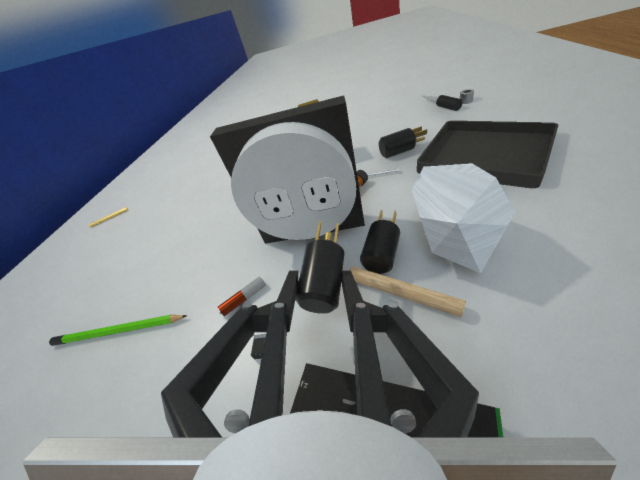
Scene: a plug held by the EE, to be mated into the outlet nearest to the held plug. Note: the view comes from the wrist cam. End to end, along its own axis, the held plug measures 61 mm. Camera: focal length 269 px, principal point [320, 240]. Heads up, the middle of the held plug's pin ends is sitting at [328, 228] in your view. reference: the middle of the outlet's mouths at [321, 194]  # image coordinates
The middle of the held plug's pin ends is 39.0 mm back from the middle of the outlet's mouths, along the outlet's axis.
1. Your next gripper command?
Tilt the plug's back end 10° right and 11° closer to the camera, pivoting on its tip. Turn it 13° counterclockwise, as seen from its back end. Shift the plug 4.7 mm left and 4.1 mm closer to the camera. Then guide it straight in.

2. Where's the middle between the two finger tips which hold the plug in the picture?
[319, 276]

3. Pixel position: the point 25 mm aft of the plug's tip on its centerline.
[324, 257]

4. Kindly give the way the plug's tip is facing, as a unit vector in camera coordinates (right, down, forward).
[0.15, -0.81, 0.57]

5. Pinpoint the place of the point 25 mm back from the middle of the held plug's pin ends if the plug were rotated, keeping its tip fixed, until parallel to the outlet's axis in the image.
[330, 253]

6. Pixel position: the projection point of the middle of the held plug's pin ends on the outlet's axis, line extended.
[322, 224]

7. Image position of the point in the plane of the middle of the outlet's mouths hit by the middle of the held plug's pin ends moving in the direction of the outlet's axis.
[327, 198]
